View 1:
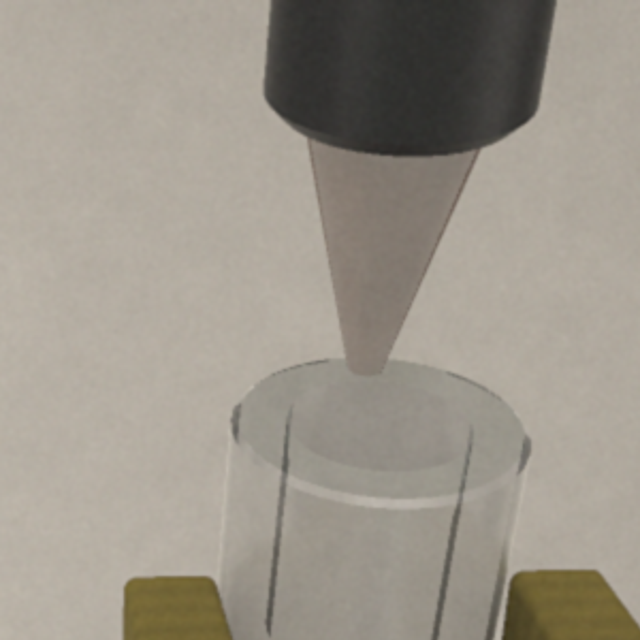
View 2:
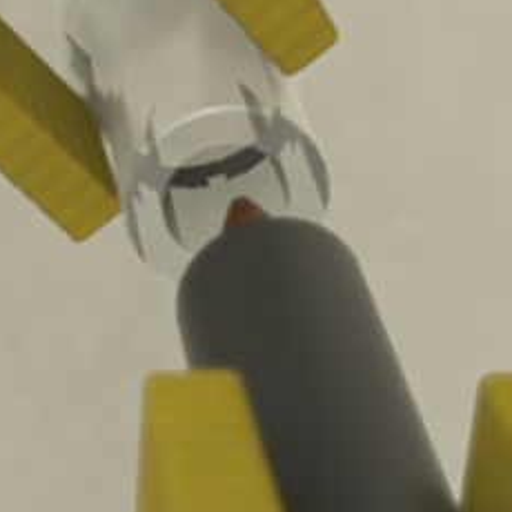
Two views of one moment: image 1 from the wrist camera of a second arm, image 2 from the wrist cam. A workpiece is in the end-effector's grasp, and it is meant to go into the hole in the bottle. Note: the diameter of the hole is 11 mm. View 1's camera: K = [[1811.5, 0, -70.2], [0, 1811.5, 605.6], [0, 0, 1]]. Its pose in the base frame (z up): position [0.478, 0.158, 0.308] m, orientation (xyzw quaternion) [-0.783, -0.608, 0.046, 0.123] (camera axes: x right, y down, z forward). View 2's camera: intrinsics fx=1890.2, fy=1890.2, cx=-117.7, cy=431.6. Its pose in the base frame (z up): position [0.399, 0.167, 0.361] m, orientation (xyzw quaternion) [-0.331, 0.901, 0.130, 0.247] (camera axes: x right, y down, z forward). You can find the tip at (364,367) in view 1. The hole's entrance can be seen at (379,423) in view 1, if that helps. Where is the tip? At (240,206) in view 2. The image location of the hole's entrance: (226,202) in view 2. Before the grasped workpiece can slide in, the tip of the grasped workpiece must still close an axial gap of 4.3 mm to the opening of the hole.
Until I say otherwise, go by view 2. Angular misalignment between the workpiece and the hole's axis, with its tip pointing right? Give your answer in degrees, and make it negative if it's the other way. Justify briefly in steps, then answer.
Tip at (240,206)
30 mm back along its center line: (298,395)
If it were straight, that would be at (296,395)
The difference has a component of 2.0 px right
At about 14.57 px/mm, that's 2.0 / 14.57 = 0.1 mm
Its back end leans asin(0.1 / 30) = 0° that way
Answer: 0

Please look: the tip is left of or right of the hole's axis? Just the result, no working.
right

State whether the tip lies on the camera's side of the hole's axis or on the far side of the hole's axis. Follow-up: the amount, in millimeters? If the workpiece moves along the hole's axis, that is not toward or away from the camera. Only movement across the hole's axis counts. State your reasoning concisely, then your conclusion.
View 2: tip at (240,206), hole at (226,202)
View 1: tip at (364,367), hole at (379,423)
Let g be the gap along the axis, d the offset away from view 2's camera, and s the offset to the right in view 2
s ≈ 1.1 mm
In view 2 it looks 0.7 mm out along the axis: 0.45 g + 0.89 d - 0.01 s = 0.7
In view 1 it looks 3.1 mm out along the axis: 0.87 g + 0.49 d + 0.07 s = 3.1
Solving: g = 4.2 mm, d = -1.3 mm
Answer: camera's side, 1.3 mm
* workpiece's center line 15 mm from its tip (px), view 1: (396,119)
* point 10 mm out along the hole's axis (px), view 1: (400,271)
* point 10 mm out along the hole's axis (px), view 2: (241,256)
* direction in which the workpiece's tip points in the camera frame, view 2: [0.02, -0.54, 0.84]
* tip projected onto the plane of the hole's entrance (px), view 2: (234,184)
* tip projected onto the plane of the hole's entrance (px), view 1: (356,431)

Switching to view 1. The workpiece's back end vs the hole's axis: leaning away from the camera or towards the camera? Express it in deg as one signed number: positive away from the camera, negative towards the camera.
0
